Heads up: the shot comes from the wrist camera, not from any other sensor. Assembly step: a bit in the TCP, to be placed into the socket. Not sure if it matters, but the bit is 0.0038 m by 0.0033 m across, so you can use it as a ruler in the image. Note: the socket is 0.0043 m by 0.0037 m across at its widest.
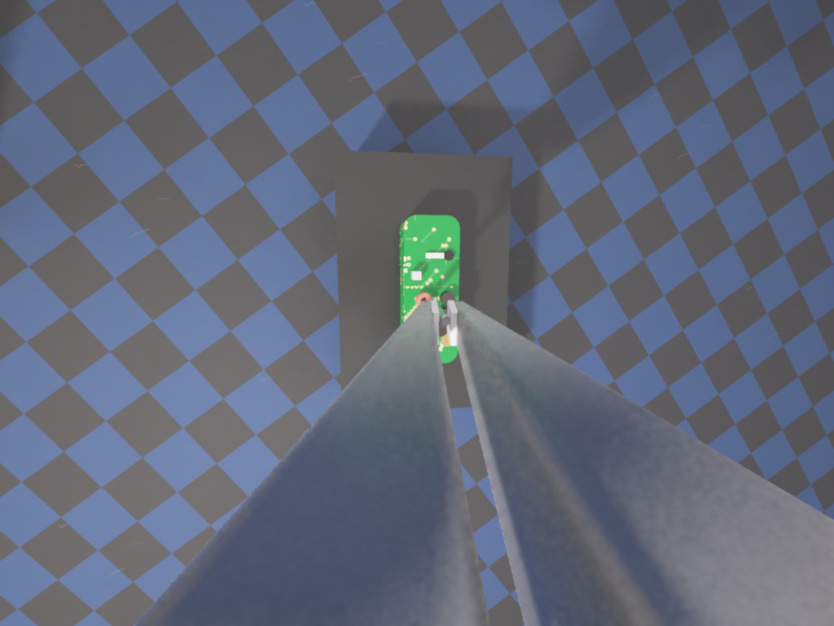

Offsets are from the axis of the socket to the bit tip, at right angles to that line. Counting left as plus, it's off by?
-1.6 mm
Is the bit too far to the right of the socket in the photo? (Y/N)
Y
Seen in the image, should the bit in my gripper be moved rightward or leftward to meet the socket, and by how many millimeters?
Leftward, 1.6 mm
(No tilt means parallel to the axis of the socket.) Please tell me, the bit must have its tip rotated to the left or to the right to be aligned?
To the left.
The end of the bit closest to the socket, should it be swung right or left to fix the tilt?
It should be swung left.
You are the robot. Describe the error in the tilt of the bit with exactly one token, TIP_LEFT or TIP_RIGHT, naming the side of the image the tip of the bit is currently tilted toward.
TIP_RIGHT
